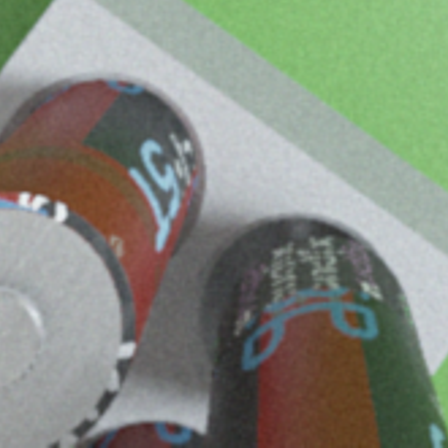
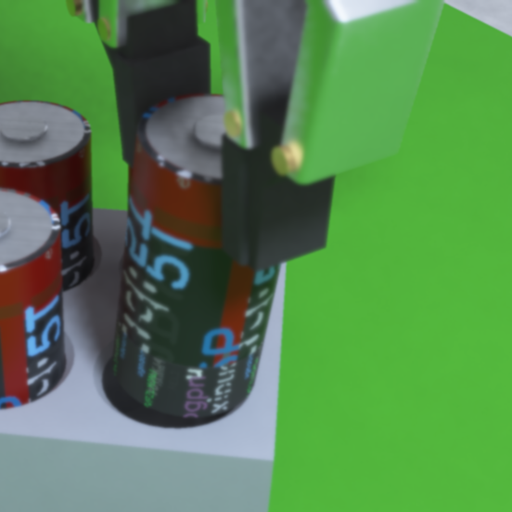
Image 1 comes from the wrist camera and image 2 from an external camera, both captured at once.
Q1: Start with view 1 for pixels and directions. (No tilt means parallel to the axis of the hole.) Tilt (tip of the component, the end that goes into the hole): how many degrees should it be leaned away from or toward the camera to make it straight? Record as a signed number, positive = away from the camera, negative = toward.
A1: -4°
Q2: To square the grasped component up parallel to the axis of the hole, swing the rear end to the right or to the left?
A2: Left
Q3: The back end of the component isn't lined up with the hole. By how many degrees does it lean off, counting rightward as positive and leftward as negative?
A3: +4°
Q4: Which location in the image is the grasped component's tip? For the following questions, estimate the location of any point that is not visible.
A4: x=315, y=337
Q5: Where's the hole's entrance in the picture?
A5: x=294, y=321
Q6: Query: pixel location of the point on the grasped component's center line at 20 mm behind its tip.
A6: x=324, y=433
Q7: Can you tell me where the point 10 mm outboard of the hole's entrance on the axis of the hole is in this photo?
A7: x=291, y=365
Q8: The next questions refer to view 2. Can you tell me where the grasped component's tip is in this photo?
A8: x=183, y=366
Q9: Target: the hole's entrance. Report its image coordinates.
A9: x=173, y=373
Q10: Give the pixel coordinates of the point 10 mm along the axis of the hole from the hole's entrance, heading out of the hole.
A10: x=174, y=339
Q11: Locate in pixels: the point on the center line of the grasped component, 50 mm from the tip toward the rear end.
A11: x=214, y=183
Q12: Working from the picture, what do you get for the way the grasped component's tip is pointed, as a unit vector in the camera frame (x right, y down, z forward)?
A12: [-0.07, 0.74, 0.67]
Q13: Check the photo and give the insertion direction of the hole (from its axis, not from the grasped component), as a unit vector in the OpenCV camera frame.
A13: [0.01, 0.77, 0.64]
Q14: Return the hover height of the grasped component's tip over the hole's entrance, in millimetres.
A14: 5 mm
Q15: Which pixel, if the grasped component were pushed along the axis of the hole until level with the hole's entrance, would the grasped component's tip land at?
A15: x=183, y=382
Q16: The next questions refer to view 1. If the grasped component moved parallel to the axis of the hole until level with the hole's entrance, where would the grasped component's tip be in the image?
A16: x=316, y=318
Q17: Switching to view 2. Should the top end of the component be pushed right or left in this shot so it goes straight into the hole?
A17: Left.
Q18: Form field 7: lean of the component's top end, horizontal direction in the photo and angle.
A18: Right, 5°
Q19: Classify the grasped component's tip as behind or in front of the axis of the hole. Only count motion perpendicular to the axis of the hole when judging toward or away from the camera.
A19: In front
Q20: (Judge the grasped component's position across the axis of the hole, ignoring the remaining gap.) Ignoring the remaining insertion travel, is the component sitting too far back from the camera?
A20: No.
